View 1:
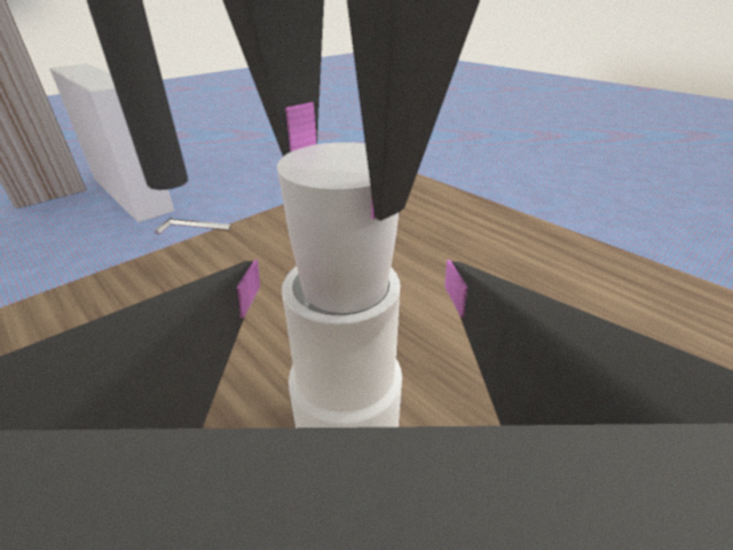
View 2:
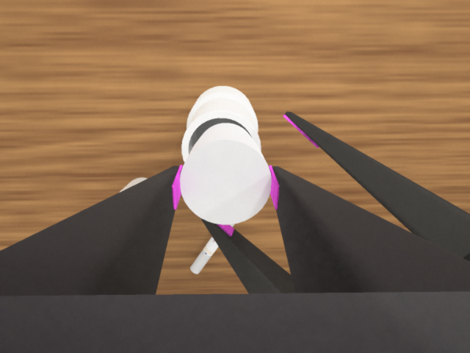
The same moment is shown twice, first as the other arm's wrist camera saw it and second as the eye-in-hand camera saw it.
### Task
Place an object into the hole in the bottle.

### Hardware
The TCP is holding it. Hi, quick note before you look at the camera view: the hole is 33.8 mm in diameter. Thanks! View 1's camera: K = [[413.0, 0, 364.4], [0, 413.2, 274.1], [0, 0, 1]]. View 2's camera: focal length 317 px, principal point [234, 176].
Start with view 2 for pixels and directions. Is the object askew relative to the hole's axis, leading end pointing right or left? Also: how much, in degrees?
0°
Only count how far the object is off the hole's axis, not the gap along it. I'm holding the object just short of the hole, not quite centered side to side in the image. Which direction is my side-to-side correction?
Leftward.
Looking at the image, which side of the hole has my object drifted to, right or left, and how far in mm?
Right, 2.3 mm
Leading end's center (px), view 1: [345, 284]
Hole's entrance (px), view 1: [341, 283]
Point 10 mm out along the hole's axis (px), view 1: [340, 259]
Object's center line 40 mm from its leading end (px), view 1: [340, 172]
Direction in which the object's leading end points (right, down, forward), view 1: [0.00, 0.81, 0.59]
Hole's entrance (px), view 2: [221, 150]
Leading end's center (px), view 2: [225, 151]
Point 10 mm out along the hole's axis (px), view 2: [221, 156]
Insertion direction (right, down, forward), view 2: [-0.03, -0.37, 0.93]
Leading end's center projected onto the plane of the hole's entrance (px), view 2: [225, 150]
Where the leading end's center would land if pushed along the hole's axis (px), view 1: [345, 286]
